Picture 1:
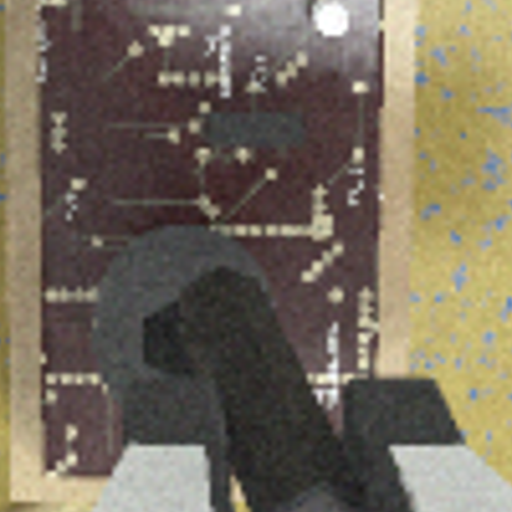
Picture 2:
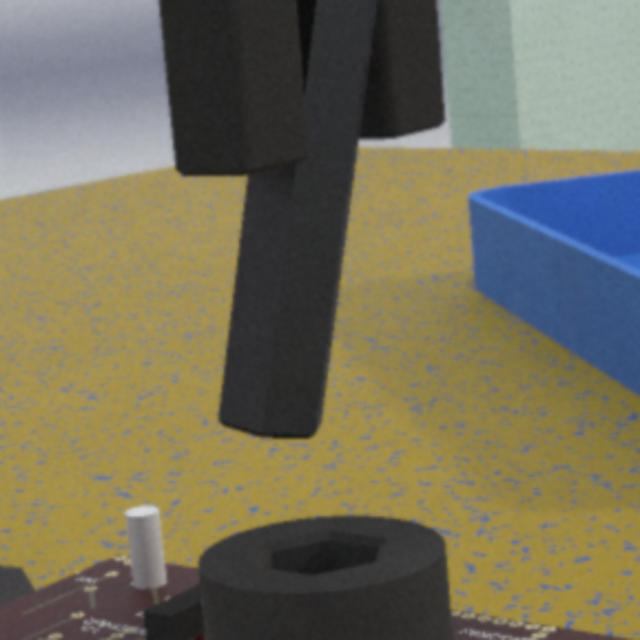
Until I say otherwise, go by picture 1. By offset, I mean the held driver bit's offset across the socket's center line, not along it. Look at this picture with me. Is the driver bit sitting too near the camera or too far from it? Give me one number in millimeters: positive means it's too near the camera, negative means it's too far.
+6.2 mm
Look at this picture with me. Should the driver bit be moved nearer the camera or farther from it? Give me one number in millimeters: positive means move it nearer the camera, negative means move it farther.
-6.2 mm
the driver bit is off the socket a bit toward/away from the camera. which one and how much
toward, 6.2 mm
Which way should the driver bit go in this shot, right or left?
It should go left.
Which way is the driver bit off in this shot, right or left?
It's off to the right.
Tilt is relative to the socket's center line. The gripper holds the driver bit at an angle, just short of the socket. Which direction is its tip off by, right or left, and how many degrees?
Left, 8 degrees
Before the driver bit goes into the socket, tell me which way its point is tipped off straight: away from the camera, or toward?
Toward
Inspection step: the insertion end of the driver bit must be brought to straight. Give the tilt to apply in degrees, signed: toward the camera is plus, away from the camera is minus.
-10°
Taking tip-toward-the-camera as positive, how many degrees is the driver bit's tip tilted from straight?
10 degrees
